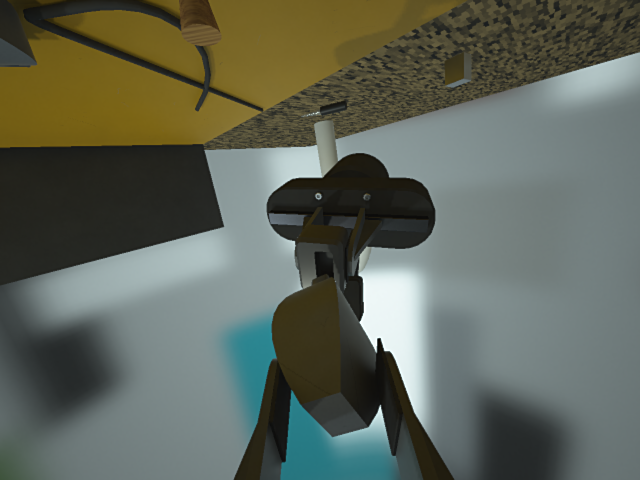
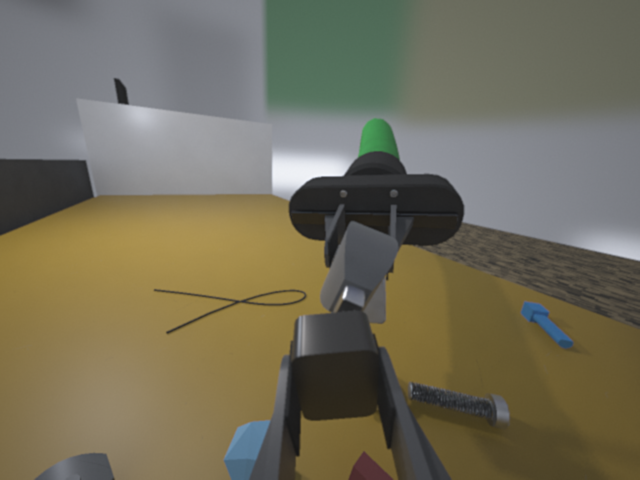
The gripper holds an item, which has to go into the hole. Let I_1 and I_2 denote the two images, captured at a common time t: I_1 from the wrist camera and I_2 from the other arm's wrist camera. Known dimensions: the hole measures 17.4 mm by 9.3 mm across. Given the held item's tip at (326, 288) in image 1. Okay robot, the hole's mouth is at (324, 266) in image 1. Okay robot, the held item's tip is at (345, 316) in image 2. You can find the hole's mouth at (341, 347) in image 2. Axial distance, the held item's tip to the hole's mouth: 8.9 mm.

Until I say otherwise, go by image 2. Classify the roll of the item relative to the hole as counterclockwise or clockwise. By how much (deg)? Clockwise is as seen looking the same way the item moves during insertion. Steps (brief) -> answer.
Across its tip, its midline runs from (336, 311) to (355, 320)
Matched to the hole, that would run from (335, 314) to (356, 317)
So it's rolled about 23° counterclockwise
So: Counterclockwise, 23 degrees
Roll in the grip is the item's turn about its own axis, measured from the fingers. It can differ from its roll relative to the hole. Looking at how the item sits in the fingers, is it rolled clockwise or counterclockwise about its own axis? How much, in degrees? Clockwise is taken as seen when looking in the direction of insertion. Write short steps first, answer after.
Across its tip, its midline runs from (336, 311) to (355, 320)
Square in the fingers, that would run from (335, 314) to (356, 317)
So it's rolled about 23° counterclockwise
So: Counterclockwise, 23 degrees
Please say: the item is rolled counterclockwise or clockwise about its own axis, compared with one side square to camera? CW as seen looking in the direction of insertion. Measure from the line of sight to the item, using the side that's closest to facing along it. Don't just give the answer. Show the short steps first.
Across its tip, its midline runs from (336, 311) to (355, 320)
Square to the camera, that would run from (335, 313) to (356, 318)
So it's rolled about 12° counterclockwise
So: Counterclockwise
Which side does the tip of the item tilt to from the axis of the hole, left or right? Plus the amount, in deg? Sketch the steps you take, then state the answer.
Tip at (345, 316)
50 mm back along its center line: (360, 249)
If it were straight, that would be at (334, 248)
The difference has a component of 25.4 px right
At about 1.79 px/mm, that's 25.4 / 1.79 = 14.2 mm
Its tail end leans asin(14.2 / 50) = 16° that way, so its tip points left
So: Left, 16 degrees
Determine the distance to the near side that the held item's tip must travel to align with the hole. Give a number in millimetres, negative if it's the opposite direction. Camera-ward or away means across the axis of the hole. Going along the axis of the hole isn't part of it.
-5.8
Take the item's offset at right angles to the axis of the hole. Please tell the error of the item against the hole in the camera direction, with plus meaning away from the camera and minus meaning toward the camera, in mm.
-5.8 mm
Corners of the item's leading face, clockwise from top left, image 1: (311, 279), (327, 273), (341, 296), (326, 302)
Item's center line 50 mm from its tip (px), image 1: (334, 400)
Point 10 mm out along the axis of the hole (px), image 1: (318, 279)
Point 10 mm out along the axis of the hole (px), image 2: (338, 325)
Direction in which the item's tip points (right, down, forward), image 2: [-0.26, 0.48, -0.84]
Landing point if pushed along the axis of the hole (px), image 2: (349, 335)
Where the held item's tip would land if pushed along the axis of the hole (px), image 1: (330, 277)
